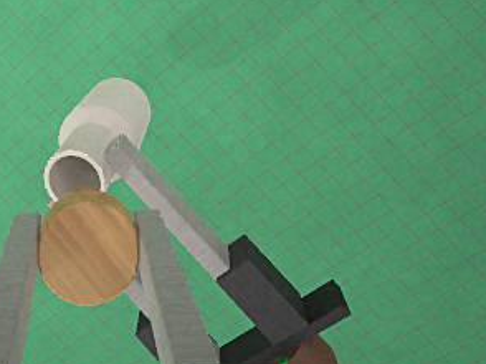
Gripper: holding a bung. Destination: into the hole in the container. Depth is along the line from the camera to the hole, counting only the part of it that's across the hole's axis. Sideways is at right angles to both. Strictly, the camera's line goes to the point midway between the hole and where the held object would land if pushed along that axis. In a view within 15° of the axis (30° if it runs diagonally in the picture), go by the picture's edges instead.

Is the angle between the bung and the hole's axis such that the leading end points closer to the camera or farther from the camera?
farther
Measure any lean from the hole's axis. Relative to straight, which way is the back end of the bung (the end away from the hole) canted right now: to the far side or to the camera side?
Camera side
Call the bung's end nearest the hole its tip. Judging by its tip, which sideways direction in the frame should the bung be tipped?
Right
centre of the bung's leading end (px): [87, 209]
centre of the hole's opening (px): [74, 181]
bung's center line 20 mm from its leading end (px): [87, 231]
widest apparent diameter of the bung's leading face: 46 px
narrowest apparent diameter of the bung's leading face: 45 px
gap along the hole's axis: 19.6 mm
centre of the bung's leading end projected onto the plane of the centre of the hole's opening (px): [97, 188]
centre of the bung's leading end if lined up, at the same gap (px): [61, 202]
